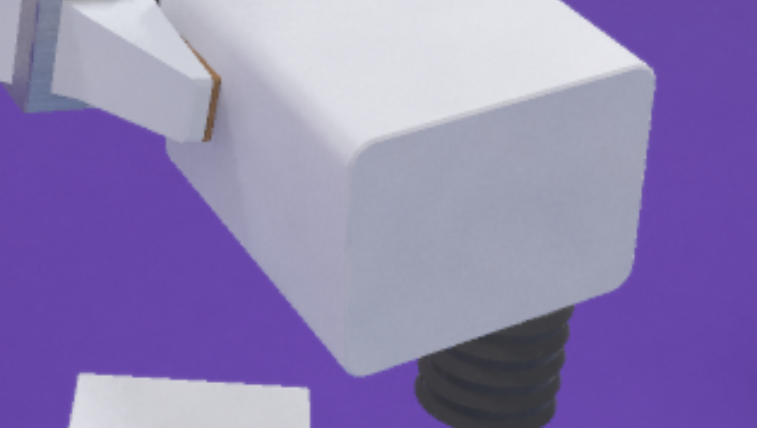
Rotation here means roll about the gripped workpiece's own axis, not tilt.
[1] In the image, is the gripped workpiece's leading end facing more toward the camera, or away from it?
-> Toward
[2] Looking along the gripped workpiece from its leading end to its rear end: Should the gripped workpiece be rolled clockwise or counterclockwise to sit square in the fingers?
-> Clockwise
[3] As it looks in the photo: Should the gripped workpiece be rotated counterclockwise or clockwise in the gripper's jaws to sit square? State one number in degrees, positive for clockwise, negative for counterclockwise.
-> 11
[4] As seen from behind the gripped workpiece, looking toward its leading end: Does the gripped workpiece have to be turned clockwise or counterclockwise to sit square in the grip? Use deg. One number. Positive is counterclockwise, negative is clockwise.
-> 11
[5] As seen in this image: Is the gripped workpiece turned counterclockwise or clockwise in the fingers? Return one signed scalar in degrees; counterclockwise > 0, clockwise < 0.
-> 11
